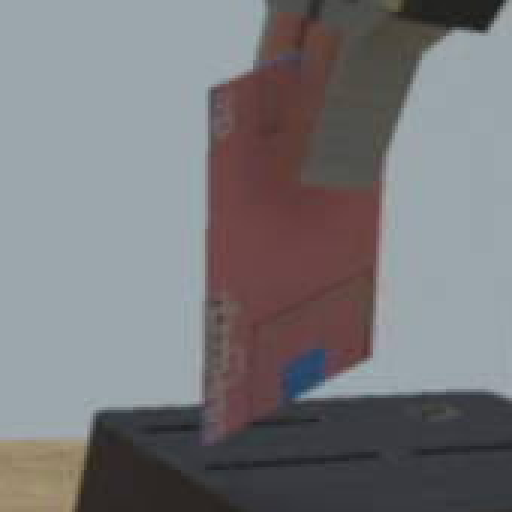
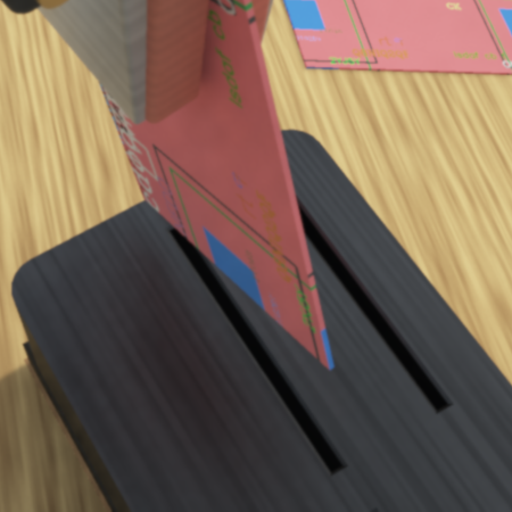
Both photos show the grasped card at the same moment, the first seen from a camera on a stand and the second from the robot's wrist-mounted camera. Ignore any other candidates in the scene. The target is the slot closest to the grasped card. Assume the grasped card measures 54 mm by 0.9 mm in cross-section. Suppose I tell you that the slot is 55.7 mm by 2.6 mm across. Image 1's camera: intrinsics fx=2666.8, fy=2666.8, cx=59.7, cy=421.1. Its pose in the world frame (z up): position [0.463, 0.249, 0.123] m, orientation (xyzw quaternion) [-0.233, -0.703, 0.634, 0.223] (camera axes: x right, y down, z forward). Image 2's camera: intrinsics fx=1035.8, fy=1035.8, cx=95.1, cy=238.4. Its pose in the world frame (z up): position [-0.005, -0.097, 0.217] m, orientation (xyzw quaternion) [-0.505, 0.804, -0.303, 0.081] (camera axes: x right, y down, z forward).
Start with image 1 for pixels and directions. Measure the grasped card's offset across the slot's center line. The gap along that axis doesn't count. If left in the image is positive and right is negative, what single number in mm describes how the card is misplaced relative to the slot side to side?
+4.9 mm

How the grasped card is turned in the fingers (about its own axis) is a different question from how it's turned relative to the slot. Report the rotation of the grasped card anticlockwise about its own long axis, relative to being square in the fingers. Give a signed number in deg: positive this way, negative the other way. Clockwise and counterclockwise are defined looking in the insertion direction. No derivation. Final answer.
-0.2

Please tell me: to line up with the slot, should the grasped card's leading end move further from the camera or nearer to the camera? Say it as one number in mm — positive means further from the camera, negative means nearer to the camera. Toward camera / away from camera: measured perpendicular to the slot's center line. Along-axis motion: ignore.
5.7

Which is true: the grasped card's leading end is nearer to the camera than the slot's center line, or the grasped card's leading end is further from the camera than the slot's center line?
Nearer

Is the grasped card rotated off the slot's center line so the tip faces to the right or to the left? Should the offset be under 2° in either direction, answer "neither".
Right

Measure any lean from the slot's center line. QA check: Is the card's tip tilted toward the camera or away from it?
The tip is tilted 15.9° away from the camera.

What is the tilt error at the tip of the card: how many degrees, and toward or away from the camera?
15.9° away from the camera

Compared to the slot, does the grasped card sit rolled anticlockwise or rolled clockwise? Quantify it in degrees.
6.6° anticlockwise

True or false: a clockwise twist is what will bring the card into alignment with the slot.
True
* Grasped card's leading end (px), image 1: (289, 400)
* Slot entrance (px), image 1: (297, 460)
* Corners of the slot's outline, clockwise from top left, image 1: (200, 464), (381, 451), (388, 456), (208, 469)
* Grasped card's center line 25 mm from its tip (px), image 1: (293, 304)
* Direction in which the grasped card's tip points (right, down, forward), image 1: [0.01, 0.84, 0.54]
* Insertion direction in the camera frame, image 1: [-0.19, 0.93, 0.32]
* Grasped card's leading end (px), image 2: (229, 274)
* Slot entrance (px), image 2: (250, 339)
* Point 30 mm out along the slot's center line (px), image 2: (260, 270)
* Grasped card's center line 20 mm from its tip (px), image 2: (205, 200)
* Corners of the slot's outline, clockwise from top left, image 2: (168, 229), (180, 223), (343, 464), (331, 472)
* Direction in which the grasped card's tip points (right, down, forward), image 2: [0.29, 0.63, 0.72]
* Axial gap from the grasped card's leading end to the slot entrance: 15.1 mm
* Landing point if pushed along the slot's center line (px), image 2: (226, 309)
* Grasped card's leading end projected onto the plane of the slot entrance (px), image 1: (274, 462)
